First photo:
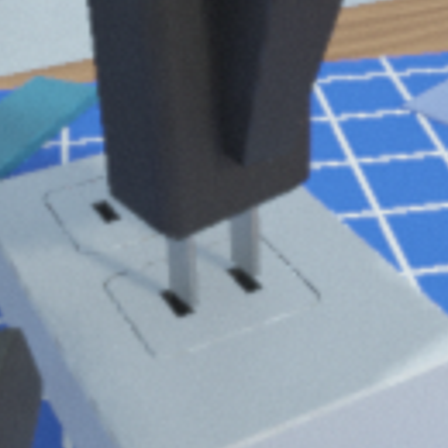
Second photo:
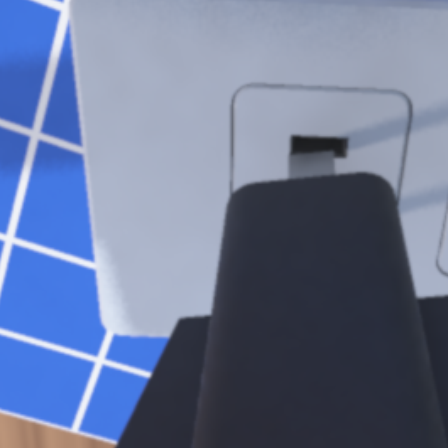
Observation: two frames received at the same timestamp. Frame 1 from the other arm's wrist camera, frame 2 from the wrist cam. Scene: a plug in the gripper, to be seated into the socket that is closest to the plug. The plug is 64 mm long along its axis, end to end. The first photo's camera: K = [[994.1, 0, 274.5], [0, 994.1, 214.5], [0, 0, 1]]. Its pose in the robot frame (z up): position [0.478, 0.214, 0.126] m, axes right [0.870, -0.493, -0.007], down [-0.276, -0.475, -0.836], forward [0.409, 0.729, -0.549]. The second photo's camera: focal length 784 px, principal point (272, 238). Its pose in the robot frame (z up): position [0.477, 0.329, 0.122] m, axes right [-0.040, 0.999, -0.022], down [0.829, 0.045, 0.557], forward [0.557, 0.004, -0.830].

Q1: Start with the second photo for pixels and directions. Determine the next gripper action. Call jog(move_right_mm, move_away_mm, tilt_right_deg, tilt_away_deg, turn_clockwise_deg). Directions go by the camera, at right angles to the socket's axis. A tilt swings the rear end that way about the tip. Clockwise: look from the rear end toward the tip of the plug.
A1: jog(0.1, -0.9, 0, 0, 9)
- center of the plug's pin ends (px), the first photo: (215, 283)
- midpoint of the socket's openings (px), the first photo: (210, 290)
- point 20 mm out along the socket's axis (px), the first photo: (205, 189)
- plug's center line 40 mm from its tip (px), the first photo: (205, 65)
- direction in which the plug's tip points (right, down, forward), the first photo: [0.01, 0.83, 0.55]
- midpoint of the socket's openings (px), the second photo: (315, 185)
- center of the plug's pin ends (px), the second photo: (315, 195)
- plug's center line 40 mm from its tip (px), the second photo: (323, 394)
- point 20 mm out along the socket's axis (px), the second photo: (319, 266)
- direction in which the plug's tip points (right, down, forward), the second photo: [0.02, -0.56, 0.83]
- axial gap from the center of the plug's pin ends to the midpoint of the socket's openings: 1.1 mm
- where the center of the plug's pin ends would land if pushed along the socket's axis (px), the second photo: (315, 191)
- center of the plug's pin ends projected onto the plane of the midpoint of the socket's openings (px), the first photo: (215, 288)
